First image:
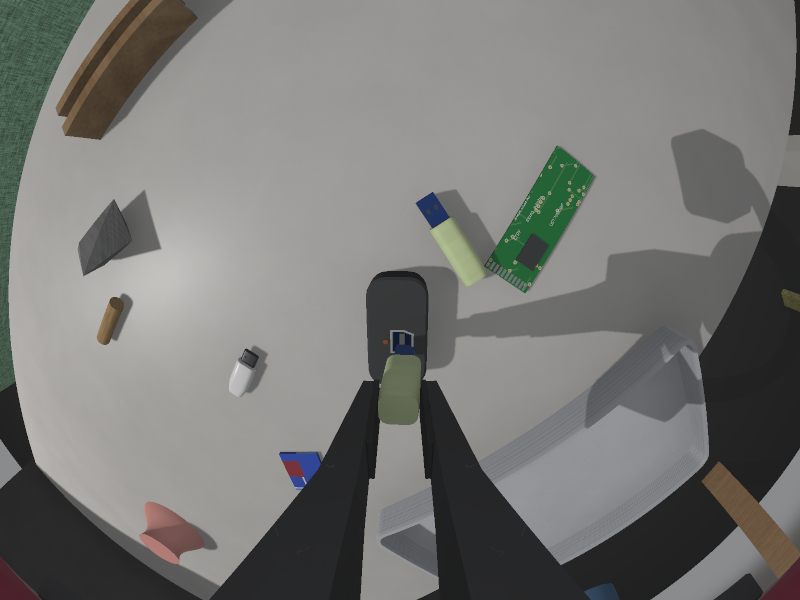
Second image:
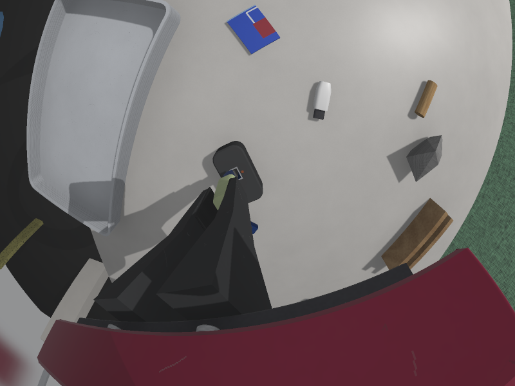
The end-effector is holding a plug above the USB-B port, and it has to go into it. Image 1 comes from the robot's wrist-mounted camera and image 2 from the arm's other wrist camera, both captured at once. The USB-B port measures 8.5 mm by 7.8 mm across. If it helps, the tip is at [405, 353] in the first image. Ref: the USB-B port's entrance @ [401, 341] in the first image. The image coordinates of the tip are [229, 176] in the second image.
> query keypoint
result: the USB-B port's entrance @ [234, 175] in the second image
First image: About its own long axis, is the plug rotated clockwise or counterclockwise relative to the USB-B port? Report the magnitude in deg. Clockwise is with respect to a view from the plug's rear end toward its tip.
0.0 degrees
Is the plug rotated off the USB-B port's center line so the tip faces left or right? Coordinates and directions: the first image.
Right
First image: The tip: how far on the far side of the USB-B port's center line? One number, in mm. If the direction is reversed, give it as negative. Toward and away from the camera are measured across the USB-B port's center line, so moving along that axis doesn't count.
2.5
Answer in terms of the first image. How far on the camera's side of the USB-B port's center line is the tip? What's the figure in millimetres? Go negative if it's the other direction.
-2.5
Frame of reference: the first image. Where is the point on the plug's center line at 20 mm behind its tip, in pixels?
[402, 378]
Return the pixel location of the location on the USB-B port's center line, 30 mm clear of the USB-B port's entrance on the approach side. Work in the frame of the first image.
[400, 377]
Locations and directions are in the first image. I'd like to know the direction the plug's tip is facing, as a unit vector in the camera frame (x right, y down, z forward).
[0.07, -0.27, 0.96]
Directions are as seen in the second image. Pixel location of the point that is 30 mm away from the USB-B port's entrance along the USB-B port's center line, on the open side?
[229, 194]
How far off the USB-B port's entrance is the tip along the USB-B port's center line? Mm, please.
6.0 mm
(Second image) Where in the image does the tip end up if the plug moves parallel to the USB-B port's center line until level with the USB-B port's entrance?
[230, 172]
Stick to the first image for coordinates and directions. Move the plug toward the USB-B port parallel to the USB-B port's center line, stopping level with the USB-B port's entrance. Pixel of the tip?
[405, 347]
